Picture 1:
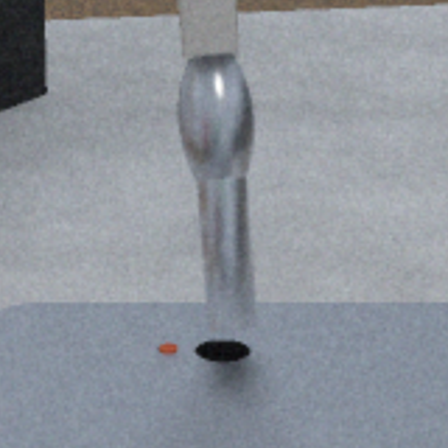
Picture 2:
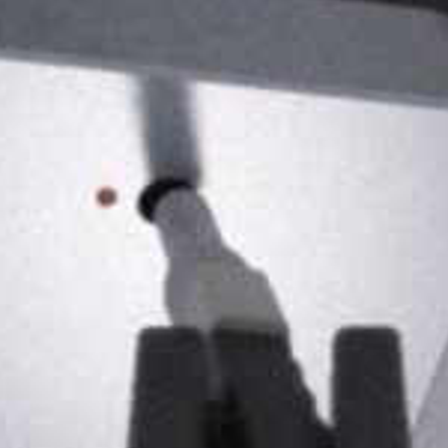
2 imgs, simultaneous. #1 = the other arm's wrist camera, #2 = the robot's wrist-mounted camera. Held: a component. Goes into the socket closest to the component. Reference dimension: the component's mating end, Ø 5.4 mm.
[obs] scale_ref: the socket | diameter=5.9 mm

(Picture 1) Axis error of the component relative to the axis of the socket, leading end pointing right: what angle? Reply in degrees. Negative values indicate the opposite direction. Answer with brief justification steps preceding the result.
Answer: Leading end at (233, 329)
30 mm back along its center line: (210, 43)
If it were straight, that would be at (237, 50)
The difference has a component of 27.9 px left
At about 9.85 px/mm, that's 27.9 / 9.85 = 2.8 mm
Its back end leans asin(2.8 / 30) = 5° that way, so its leading end points right
Answer: 5

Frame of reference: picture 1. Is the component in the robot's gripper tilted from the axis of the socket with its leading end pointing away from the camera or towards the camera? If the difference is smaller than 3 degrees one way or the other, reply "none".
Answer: Towards

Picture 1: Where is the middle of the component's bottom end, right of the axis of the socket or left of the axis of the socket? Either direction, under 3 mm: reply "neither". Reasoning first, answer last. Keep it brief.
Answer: Leading end at (233, 329), socket at (222, 350)
Gap along the axis ≈ 2.3 mm
Pushed straight in, it lands at (233, 349)
Its miss has a component of 10.6 px right
Scale that way ≈ 9.46 px/mm
Offset = 10.6 / 9.46 = 1.1 mm
Answer: neither

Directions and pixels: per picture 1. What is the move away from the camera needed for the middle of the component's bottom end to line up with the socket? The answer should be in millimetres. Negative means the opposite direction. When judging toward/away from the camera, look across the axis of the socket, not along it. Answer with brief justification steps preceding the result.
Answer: Picture 1: leading end at (233, 329), socket at (222, 350)
Picture 2: leading end at (182, 216), socket at (167, 202)
Let g be the gap along the axis, d the offset away from picture 1's camera, and s the offset to the right in picture 1
s ≈ 1.1 mm
In picture 1 it looks 2.3 mm out along the axis: 0.92 g + 0.4 d = 2.3
In picture 2 it looks 1.5 mm out along the axis: 0.62 g - 0.73 d + 0.3 s = 1.5
Solving: g = 2.3 mm, d = 0.4 mm
Answer: -0.4
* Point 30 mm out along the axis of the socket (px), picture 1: (225, 73)
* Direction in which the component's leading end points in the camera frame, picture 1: [0.08, 1.00, 0.05]
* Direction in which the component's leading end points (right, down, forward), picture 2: [-0.15, -0.34, 0.93]
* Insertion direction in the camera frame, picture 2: [-0.16, -0.64, 0.75]
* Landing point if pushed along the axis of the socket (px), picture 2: (179, 201)
